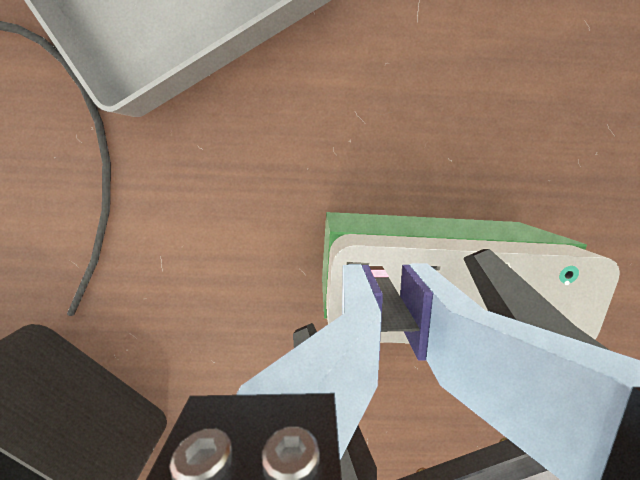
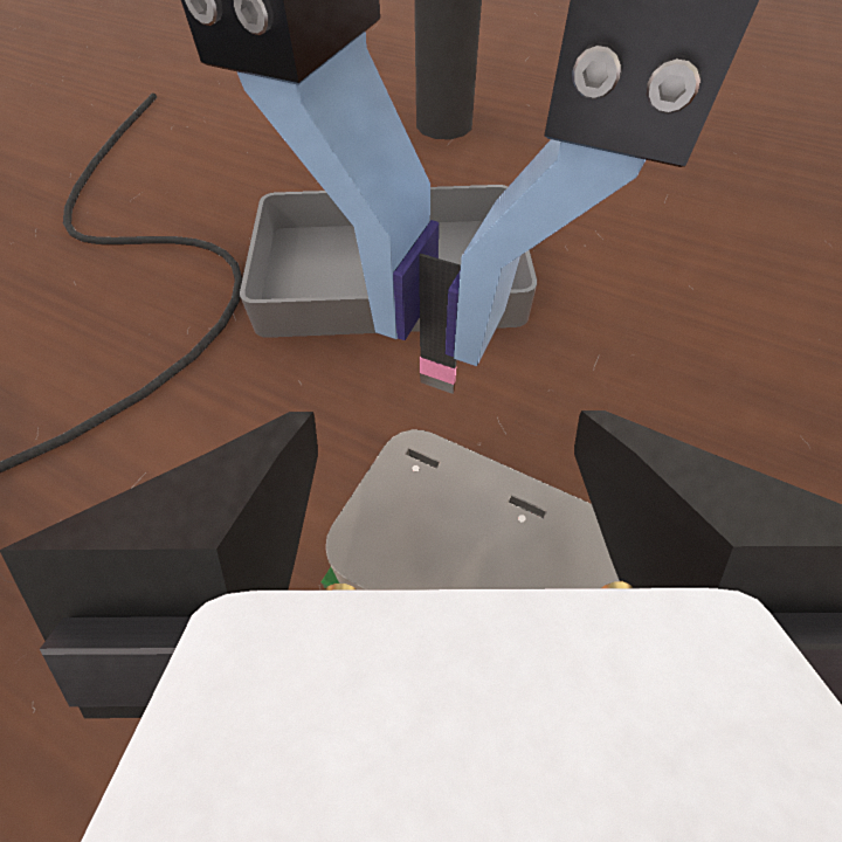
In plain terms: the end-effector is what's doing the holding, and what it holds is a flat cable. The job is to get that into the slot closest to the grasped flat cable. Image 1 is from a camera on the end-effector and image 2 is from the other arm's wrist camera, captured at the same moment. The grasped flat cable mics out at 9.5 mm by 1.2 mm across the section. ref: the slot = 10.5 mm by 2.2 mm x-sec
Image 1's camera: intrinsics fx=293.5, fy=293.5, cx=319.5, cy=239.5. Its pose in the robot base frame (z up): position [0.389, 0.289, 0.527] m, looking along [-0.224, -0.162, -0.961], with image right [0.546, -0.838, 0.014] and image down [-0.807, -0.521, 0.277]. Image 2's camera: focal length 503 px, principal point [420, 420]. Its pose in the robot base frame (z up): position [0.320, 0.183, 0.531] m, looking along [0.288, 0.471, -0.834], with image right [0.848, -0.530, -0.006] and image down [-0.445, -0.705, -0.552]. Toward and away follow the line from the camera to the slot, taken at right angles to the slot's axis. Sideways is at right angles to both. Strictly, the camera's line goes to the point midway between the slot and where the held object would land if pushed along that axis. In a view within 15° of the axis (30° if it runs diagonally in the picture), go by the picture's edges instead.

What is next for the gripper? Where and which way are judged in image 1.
Twist the flat cable 4° clockwise, as seen from its back end. Shift the flat cable 4.0 mm left and 7.7 mm away from the camera. Then guide it straight in.
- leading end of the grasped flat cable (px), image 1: [369, 267]
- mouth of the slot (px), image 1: [358, 264]
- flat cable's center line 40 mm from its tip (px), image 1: [398, 327]
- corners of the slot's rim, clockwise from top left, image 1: [347, 262], [369, 263], [369, 267], [346, 266]
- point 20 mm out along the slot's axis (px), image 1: [365, 282]
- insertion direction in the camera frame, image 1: [-0.01, -0.28, 0.96]
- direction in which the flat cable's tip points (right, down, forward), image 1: [-0.01, -0.28, 0.96]
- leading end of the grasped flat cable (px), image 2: [437, 386]
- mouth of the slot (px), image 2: [422, 457]
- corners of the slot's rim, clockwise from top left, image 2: [408, 448], [439, 462], [436, 468], [405, 453]
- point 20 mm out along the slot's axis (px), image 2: [422, 421]
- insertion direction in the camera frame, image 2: [0.01, 0.55, 0.83]
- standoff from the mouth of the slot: 25.3 mm
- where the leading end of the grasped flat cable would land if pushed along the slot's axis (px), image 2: [435, 436]
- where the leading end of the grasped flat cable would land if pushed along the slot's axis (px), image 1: [359, 247]
